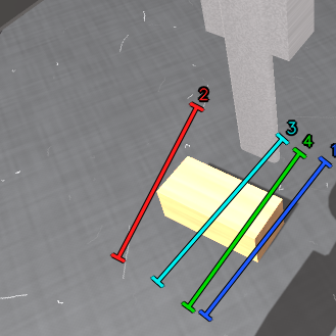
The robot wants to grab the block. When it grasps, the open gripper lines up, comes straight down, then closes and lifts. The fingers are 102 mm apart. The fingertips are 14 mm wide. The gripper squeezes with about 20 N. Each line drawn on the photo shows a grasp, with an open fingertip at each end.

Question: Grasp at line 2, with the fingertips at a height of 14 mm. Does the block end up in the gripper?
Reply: No.
